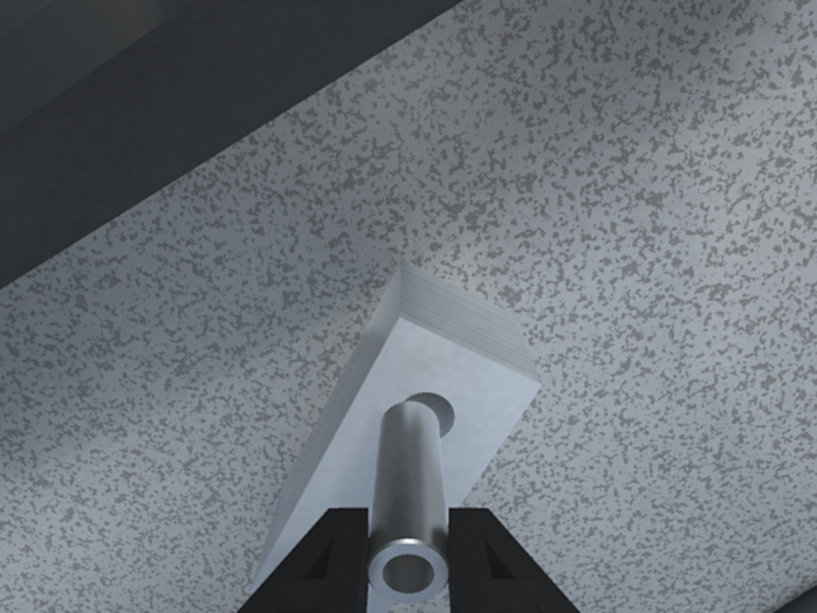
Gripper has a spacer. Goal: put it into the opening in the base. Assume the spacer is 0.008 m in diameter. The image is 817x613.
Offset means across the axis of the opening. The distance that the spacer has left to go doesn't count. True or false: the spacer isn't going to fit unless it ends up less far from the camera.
False
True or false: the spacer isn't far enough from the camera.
True
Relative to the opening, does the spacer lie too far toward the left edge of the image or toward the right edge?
It lies too far toward the left edge.
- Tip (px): [409, 426]
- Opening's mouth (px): [425, 417]
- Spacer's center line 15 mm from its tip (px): [408, 503]
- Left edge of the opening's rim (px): [397, 418]
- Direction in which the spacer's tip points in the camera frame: [0.01, -0.36, 0.93]
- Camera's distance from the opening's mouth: 8.7 cm
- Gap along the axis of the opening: 0.8 cm
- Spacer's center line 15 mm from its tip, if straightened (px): [409, 503]
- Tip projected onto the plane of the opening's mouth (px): [409, 396]
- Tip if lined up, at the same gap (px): [427, 449]
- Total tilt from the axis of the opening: 0°
